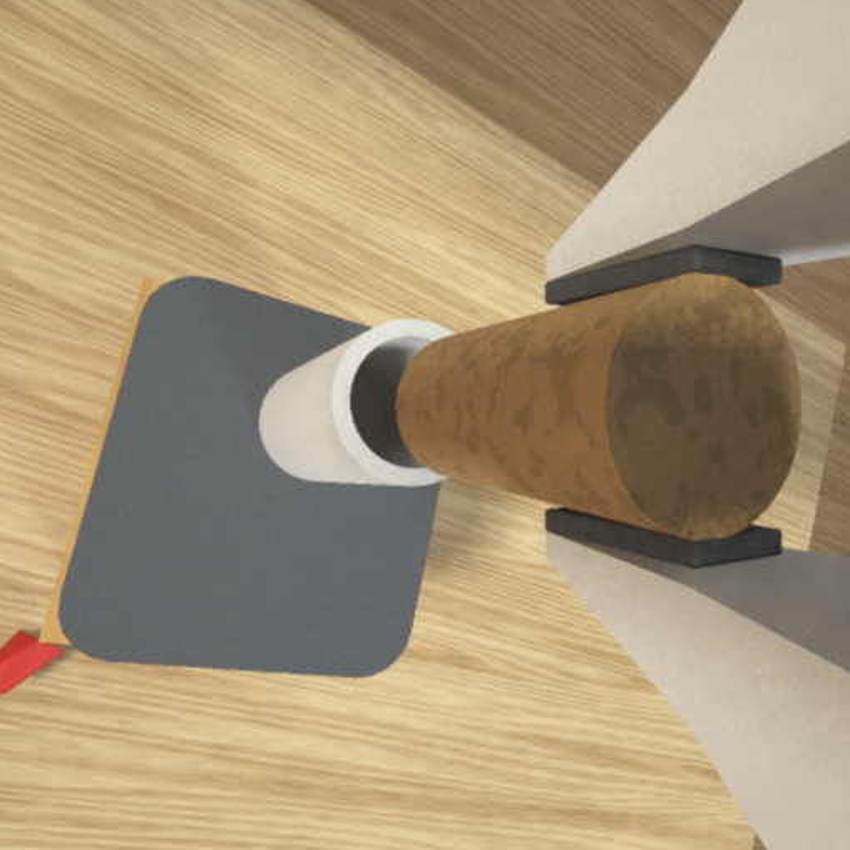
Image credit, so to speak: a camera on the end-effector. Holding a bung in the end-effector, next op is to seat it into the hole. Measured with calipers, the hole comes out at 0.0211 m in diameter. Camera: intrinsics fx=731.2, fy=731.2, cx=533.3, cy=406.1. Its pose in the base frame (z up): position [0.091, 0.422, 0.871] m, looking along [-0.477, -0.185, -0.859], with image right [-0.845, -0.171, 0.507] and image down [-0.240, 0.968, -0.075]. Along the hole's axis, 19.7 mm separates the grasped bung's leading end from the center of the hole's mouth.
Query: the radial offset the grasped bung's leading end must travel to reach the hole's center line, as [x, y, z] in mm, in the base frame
[-0.2, -2.4, 0.0]
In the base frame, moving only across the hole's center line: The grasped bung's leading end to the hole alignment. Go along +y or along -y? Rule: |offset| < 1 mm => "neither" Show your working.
Move toward the bottom of the picture ≈ -2.1 mm, along [-0.41, 0.91, 0.00]
Move to the far side ≈ 1.2 mm, along [-0.91, -0.41, 0.00]
y: -2.1 × 0.91 + 1.2 × -0.41 = -2.4 mm
Answer: -y
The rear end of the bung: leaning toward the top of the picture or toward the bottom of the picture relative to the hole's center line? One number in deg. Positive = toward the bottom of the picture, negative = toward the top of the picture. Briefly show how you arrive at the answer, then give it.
Leading end at (464, 406)
30 mm back along its center line: (596, 406)
If it were straight, that would be at (593, 383)
The difference has a component of 22.8 px toward the bottom of the picture
At about 10.11 px/mm, that's 22.8 / 10.11 = 2.3 mm
Its rear end leans asin(2.3 / 30) = 4° that way, so its leading end points toward the top of the picture
Answer: 4
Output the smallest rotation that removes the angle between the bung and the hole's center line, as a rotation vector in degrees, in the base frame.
[4, 2, 0]
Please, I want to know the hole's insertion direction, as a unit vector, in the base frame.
[0.00, 0.00, -1.00]
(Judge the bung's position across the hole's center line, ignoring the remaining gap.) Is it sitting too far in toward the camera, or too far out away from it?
Too far in toward the camera
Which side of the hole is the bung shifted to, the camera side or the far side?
The camera side, 1.2 mm.
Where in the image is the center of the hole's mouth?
(415, 401)
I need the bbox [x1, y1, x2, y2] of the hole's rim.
[349, 336, 475, 468]
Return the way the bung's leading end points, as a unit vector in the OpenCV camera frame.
[-0.52, 0.00, 0.86]
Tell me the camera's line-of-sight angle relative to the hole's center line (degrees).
22 deg
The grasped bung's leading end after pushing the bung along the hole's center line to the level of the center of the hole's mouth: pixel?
(411, 416)
